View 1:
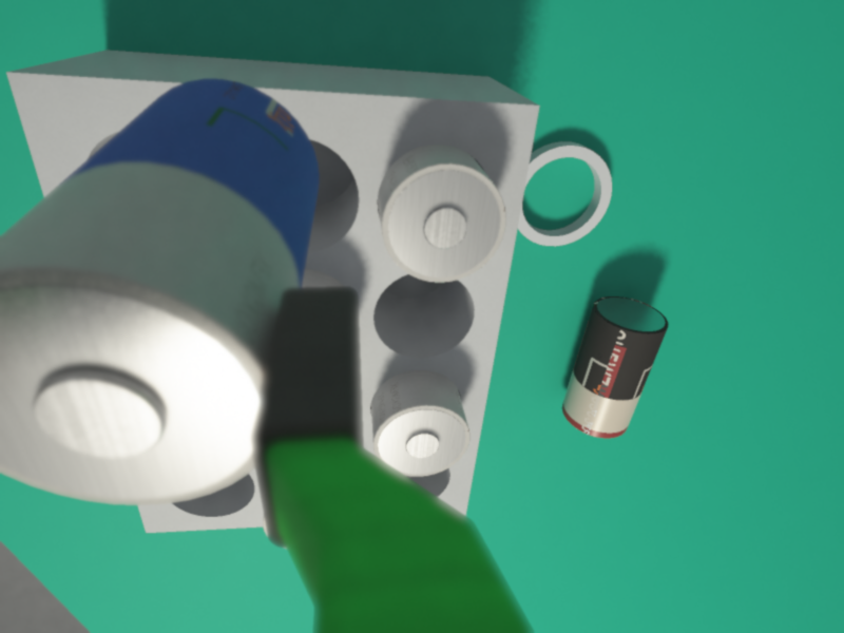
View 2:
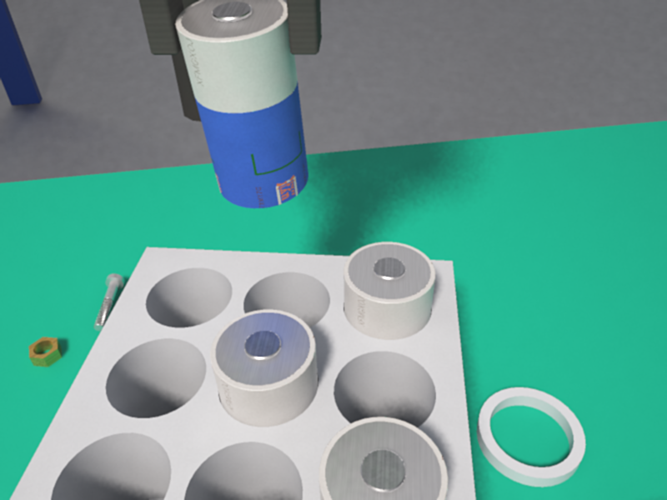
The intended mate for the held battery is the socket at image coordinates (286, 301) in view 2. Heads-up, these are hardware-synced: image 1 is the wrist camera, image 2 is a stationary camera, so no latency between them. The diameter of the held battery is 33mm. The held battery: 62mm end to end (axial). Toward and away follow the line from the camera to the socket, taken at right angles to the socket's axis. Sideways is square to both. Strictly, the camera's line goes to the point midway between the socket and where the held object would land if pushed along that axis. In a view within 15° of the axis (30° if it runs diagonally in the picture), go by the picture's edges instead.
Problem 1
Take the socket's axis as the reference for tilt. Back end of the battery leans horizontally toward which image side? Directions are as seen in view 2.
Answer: Left

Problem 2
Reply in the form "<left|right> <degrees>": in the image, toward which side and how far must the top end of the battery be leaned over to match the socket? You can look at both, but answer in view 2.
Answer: right 3

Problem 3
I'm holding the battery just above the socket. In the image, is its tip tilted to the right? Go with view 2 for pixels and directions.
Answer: Yes

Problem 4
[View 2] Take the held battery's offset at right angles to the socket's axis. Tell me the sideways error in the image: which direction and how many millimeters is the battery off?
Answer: Left, 3.4 mm

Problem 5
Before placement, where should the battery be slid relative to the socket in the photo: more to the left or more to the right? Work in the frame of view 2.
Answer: It should be slid more to the right.

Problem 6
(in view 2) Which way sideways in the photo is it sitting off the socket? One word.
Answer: left

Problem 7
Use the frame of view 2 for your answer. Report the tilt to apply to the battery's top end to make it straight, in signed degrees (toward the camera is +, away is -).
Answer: -6°

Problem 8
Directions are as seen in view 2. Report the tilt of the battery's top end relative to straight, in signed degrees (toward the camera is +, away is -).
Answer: +6°

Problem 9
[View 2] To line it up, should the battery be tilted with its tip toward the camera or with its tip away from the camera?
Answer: Tilt it 6° with its tip toward the camera.

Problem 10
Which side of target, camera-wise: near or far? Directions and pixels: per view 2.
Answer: Far.
